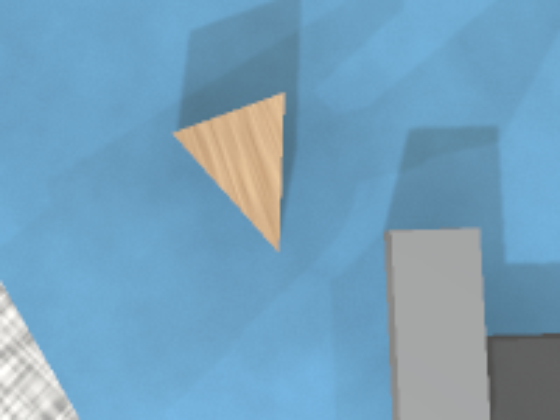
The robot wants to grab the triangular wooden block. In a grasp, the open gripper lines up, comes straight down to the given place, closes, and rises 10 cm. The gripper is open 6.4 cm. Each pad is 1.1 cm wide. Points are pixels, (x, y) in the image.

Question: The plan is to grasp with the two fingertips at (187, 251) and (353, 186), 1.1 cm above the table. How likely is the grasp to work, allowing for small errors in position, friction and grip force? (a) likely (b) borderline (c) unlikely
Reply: a
